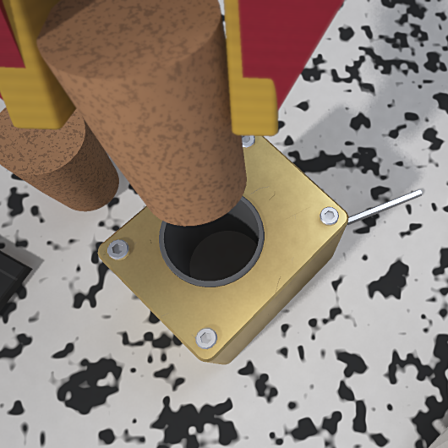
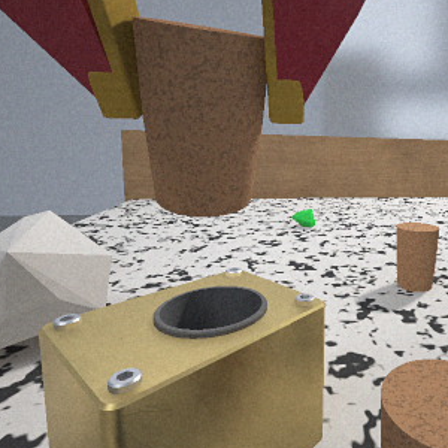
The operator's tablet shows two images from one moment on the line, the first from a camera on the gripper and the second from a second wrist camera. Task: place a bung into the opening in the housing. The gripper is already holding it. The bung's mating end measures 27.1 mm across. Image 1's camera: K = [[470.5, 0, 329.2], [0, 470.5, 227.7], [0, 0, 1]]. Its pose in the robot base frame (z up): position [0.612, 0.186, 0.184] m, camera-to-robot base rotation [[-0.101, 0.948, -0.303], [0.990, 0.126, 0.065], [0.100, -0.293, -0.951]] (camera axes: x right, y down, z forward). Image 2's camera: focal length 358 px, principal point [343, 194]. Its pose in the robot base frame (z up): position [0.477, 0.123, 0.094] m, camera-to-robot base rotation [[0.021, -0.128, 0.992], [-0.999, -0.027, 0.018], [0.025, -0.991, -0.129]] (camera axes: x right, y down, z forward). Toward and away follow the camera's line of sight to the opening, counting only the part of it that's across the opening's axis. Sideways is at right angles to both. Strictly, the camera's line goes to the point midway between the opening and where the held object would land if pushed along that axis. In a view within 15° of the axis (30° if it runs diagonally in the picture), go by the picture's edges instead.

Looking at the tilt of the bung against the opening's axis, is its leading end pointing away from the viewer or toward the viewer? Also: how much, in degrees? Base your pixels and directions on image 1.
17° toward

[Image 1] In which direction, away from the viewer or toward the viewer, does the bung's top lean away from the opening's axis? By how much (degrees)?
17° away

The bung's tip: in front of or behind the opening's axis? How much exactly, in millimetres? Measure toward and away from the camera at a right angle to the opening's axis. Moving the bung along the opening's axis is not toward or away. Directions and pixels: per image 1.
2.6 mm behind

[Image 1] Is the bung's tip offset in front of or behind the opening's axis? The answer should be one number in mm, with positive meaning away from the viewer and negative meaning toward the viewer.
2.6

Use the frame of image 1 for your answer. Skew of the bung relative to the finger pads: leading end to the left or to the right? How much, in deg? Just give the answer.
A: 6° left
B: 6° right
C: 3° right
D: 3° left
B
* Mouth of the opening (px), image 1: [212, 235]
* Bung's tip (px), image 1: [195, 183]
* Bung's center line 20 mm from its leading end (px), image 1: [170, 119]
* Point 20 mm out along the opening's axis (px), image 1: [201, 213]
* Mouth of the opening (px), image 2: [213, 305]
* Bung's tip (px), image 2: [205, 196]
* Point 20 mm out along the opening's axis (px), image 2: [211, 238]
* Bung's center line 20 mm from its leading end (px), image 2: [205, 122]
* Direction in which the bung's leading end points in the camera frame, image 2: [-0.16, 0.91, 0.39]
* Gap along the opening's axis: 32.3 mm
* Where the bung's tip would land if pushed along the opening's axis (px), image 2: [208, 310]
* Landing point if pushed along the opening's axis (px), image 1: [214, 225]
